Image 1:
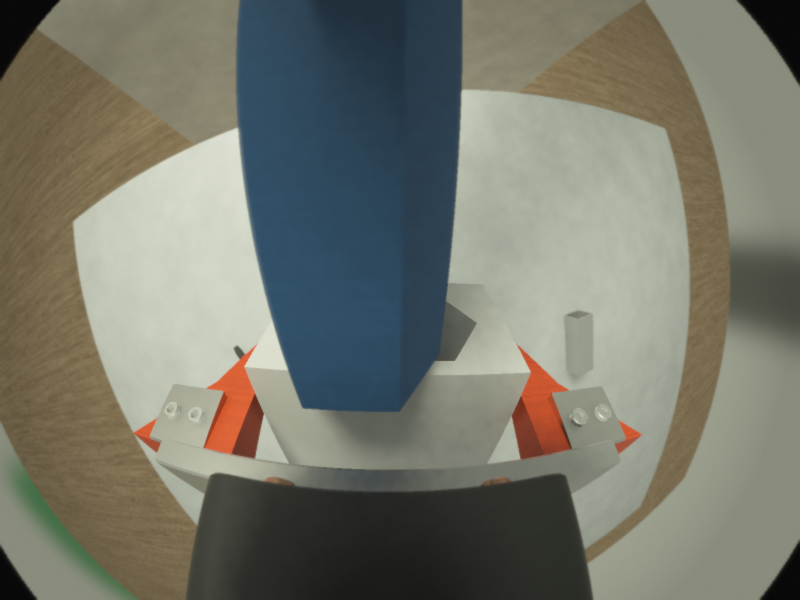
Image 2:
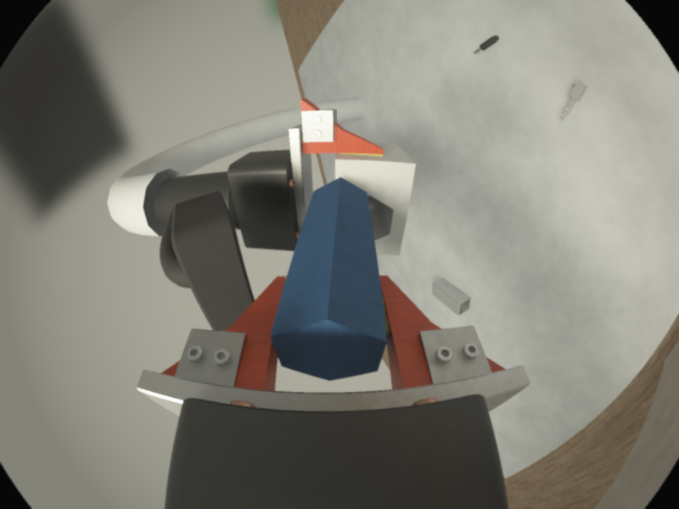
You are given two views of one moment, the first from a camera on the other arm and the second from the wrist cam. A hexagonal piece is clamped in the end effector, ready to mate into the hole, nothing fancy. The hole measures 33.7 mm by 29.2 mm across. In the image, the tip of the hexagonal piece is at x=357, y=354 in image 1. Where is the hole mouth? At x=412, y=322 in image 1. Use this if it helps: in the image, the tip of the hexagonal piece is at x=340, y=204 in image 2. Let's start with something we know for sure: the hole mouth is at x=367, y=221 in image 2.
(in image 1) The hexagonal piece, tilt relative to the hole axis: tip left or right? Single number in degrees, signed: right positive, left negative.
1

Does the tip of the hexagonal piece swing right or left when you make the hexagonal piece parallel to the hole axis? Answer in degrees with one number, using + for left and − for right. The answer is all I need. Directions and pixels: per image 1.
1

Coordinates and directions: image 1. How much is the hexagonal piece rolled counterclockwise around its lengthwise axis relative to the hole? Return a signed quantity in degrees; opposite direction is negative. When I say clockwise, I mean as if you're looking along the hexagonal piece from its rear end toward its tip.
0

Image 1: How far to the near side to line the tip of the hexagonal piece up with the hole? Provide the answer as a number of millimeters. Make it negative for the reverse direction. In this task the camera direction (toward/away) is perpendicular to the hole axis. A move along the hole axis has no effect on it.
-15.9

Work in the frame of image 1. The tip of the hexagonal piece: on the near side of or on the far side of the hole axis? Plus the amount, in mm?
near side, 15.9 mm

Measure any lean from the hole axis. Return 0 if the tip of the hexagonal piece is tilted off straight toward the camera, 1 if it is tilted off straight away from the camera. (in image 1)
1
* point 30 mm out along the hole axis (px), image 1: x=419, y=200
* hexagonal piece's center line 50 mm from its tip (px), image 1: x=342, y=66
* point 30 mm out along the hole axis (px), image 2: x=373, y=252
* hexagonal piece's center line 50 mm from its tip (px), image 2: x=335, y=262
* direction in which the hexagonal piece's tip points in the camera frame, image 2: [0.04, -0.64, 0.77]
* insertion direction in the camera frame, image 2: [0.00, -0.65, 0.76]
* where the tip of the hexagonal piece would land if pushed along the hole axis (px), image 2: x=340, y=202
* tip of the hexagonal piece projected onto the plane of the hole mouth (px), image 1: x=358, y=364

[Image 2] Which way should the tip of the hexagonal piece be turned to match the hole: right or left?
Left

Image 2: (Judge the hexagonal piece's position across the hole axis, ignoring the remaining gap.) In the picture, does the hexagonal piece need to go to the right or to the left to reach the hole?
It needs to go to the right.
